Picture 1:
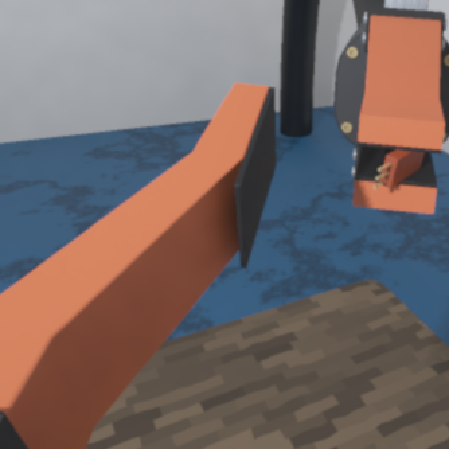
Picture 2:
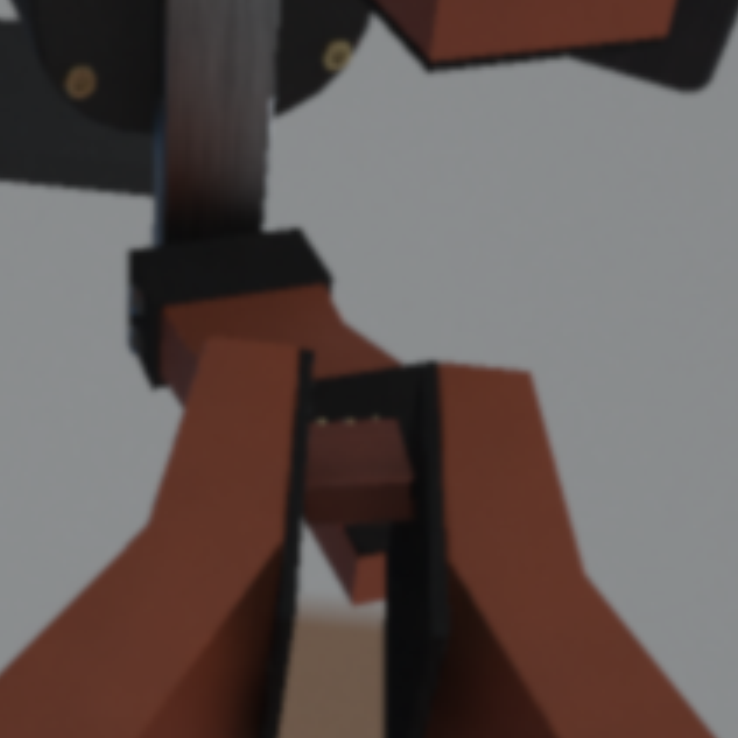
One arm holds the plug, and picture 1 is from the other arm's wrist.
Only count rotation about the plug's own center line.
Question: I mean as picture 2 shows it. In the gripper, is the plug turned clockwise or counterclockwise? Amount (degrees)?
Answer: 10° counterclockwise
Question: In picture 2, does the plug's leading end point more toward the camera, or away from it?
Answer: away
